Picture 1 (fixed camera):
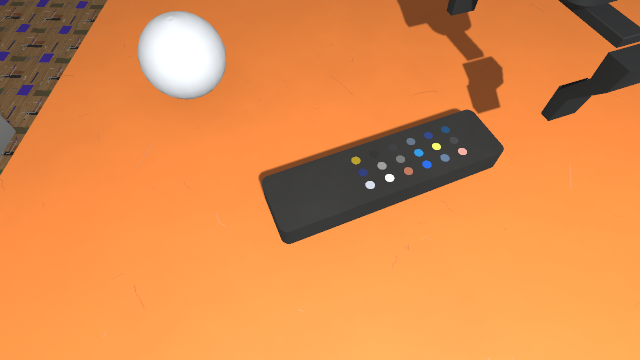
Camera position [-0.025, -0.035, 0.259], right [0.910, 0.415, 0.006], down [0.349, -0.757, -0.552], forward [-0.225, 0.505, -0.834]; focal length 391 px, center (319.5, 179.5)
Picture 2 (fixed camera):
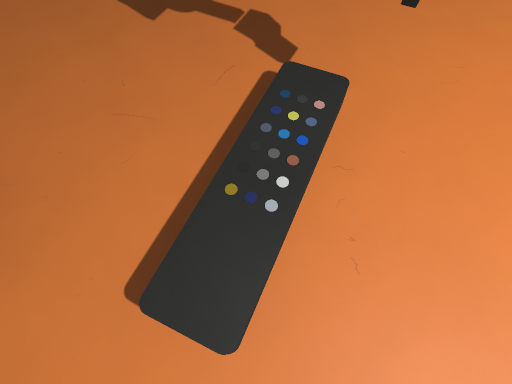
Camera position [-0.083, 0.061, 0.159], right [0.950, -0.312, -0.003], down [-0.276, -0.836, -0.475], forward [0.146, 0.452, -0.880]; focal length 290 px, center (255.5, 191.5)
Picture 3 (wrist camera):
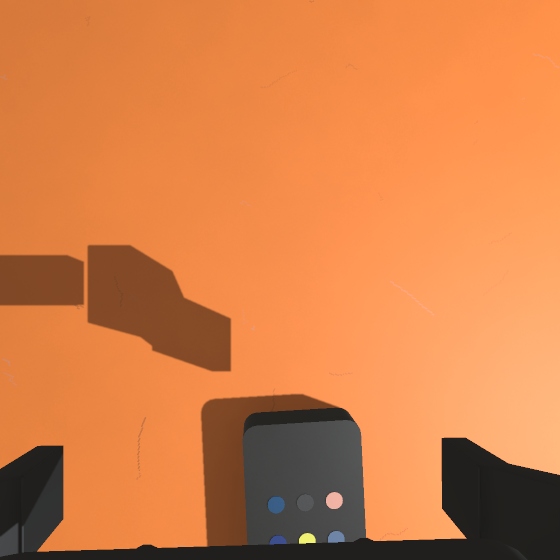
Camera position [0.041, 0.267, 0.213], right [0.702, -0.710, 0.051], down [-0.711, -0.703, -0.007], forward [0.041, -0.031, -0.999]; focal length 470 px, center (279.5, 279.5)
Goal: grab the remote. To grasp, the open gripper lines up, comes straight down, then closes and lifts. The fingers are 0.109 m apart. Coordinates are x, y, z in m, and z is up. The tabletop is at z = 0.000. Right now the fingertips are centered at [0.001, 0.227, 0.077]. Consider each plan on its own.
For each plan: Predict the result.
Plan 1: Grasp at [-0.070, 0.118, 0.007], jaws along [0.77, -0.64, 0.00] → It's held firmly, and lifts cleanly.
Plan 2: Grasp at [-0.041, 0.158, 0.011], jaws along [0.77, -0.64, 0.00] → It's held firmly, and lifts cleanly.
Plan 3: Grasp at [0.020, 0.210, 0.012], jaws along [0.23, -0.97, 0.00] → It slips out as the fingers close.
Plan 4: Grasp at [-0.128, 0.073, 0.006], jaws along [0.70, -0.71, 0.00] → The fingers miss it, and close on air.
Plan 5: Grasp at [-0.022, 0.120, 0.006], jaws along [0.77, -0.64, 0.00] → A finger hits the remote on the way in.
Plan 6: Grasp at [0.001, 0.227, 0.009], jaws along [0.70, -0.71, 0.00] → It slips out as the fingers close.
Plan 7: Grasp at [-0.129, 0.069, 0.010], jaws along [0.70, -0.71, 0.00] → The fingers miss it, and close on air.
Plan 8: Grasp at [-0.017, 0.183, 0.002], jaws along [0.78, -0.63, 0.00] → It's held firmly, and lifts cleanly.
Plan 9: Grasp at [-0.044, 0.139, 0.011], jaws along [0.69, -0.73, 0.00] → It's held firmly, and lifts cleanly.
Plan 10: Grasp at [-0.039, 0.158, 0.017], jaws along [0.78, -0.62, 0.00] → It's held firmly, and lifts cleanly.
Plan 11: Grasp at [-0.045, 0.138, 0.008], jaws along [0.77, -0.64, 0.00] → It's held firmly, and lifts cleanly.
